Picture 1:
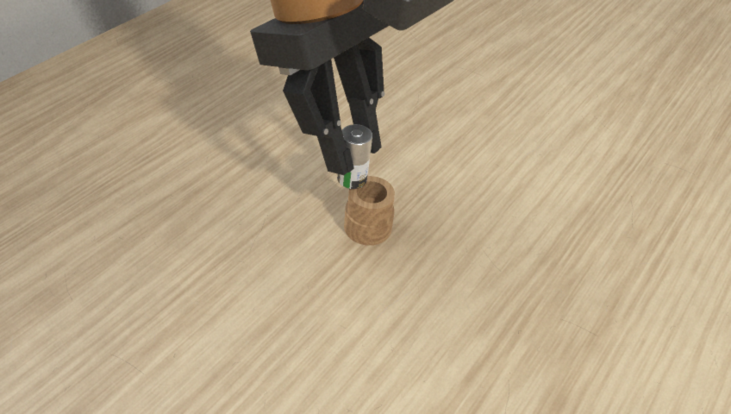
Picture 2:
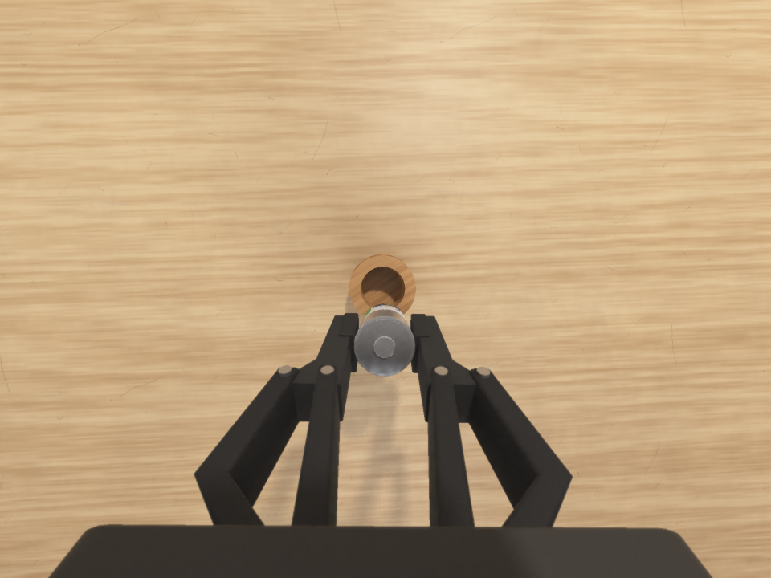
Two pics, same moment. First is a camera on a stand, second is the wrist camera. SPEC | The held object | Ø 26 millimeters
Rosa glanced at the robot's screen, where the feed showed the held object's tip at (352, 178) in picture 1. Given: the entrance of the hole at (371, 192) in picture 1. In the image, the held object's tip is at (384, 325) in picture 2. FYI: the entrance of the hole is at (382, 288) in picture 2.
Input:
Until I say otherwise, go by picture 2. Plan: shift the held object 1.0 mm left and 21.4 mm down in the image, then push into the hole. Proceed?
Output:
No. That move goes the wrong way. Move the held object 1.0 mm left and 21.4 mm up in the image. Then guide it straight in.
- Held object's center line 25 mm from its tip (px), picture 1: (354, 157)
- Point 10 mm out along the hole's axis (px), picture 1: (372, 183)
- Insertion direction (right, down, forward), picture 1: [-0.07, 0.69, 0.72]
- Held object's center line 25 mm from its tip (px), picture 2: (384, 334)
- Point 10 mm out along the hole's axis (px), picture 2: (383, 289)
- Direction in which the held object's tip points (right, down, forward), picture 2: [0.00, -0.06, 1.00]
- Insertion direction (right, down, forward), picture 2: [-0.03, -0.06, 1.00]
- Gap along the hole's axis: 2.2 mm
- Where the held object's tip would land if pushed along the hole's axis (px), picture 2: (384, 324)
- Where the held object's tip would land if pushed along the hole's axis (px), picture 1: (351, 180)

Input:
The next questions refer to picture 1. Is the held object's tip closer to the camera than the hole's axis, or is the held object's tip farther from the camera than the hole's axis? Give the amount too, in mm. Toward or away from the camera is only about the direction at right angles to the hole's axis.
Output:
11.5 mm farther

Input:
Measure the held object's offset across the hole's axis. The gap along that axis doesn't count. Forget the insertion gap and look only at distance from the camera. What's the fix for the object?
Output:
Move it toward the camera.

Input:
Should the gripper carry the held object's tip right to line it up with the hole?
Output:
Yes
